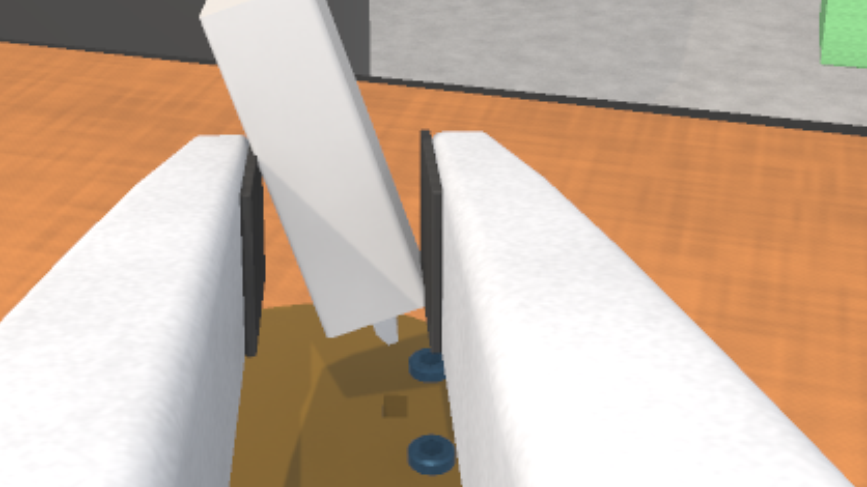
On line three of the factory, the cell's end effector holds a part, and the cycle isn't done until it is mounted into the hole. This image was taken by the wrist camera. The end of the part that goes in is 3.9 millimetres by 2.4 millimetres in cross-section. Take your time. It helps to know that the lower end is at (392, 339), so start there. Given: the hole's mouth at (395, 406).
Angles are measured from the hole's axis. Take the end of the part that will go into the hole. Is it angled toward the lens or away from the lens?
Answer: Toward the lens

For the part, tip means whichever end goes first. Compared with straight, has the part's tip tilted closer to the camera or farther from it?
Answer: Closer to the camera.

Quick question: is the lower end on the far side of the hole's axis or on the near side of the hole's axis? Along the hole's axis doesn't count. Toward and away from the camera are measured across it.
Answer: far side

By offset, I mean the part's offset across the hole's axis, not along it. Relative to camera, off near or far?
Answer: Far

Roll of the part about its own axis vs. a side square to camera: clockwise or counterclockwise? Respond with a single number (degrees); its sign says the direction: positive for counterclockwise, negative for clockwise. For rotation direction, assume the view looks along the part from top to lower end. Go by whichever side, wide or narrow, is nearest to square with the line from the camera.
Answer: -8

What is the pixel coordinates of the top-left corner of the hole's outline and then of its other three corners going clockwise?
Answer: (383, 395), (407, 395), (407, 417), (382, 417)

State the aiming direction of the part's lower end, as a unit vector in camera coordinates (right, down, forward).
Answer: [0.33, 0.91, 0.24]

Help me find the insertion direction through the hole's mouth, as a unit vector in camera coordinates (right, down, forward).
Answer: [0.01, 0.93, 0.36]

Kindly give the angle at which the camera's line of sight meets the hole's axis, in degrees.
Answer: 54 deg

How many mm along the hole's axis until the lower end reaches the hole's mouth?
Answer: 7.5 mm

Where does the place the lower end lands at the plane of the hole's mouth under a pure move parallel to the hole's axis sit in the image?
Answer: (393, 395)
